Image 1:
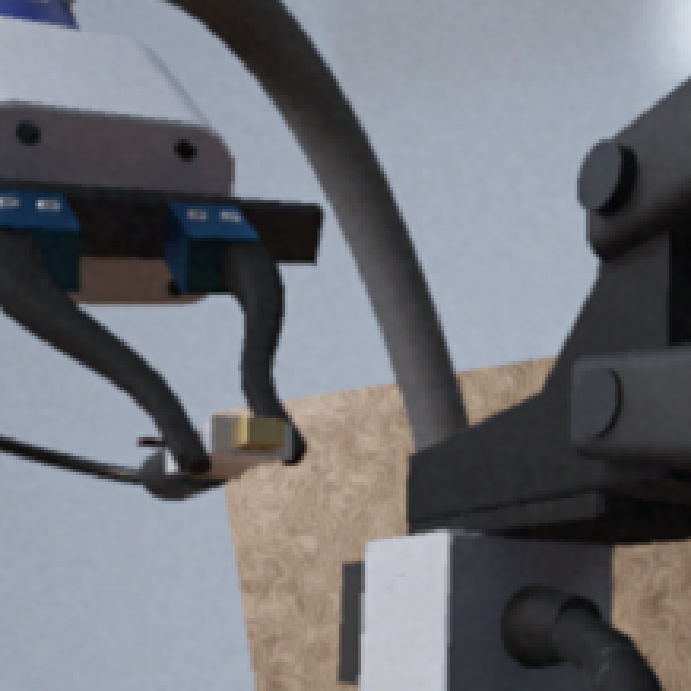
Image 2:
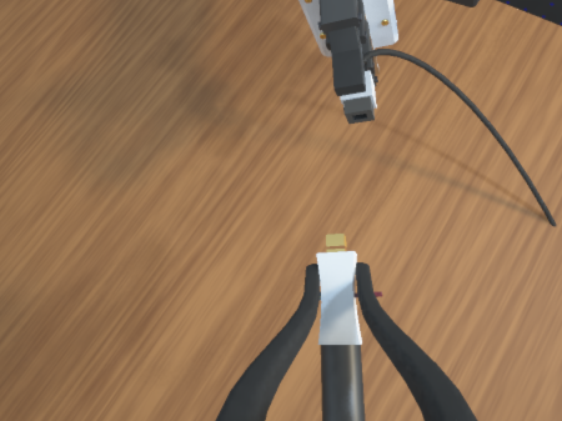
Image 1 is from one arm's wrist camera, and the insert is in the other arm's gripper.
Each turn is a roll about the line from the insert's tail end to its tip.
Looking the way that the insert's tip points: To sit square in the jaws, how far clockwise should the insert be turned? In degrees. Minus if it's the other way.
11
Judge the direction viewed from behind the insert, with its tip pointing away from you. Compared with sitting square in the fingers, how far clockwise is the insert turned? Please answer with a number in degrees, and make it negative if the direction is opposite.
-11
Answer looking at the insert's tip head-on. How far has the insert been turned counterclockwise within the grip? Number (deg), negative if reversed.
-11
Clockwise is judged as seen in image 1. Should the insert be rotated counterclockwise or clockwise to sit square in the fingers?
Counterclockwise
